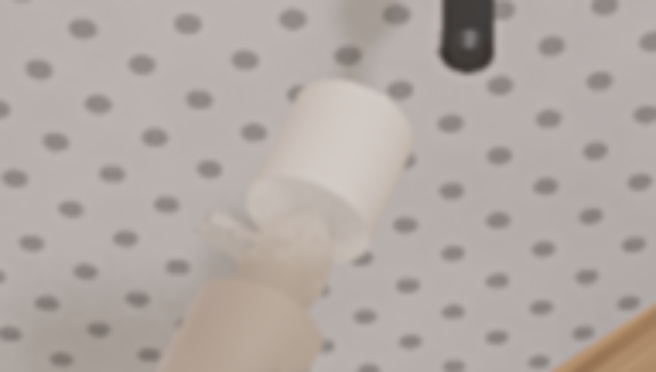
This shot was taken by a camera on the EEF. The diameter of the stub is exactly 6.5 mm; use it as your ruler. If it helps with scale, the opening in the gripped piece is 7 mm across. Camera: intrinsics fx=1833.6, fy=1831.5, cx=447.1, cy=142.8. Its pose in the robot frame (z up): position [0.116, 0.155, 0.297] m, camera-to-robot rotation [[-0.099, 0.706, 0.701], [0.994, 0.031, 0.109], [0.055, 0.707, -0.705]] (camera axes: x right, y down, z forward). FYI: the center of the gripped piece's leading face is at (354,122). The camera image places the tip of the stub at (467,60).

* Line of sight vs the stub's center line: 40°
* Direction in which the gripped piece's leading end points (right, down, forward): [0.31, -0.72, 0.61]
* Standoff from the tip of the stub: 10.0 mm
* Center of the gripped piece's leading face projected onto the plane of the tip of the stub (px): (360,64)

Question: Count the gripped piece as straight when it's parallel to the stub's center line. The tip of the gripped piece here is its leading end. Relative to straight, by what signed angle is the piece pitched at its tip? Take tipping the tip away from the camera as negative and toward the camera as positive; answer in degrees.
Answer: +8°

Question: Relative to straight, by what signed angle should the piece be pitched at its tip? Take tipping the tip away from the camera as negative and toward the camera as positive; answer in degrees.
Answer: -8°

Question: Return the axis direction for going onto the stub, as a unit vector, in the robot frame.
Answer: [0.04, 0.09, -1.00]

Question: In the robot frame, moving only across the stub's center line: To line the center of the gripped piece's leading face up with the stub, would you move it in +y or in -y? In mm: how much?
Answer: 12.0 mm +y

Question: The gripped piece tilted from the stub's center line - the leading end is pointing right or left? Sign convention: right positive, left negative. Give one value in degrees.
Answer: 16

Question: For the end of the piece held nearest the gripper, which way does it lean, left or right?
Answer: left

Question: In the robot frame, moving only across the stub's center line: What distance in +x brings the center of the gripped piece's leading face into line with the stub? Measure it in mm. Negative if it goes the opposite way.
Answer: -2.1

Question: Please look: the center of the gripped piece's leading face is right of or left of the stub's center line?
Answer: Left

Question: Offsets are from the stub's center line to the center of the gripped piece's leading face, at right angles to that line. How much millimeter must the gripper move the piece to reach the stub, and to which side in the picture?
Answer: 12.1 mm to the right

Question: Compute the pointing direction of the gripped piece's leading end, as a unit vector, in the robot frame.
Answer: [-0.11, 0.36, -0.93]

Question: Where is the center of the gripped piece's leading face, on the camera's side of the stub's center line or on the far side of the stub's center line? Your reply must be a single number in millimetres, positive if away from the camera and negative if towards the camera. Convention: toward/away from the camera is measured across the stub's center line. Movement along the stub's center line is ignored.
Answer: 1.7

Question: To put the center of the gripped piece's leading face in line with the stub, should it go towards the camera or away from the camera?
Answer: Towards
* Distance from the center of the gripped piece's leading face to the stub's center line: 12.2 mm
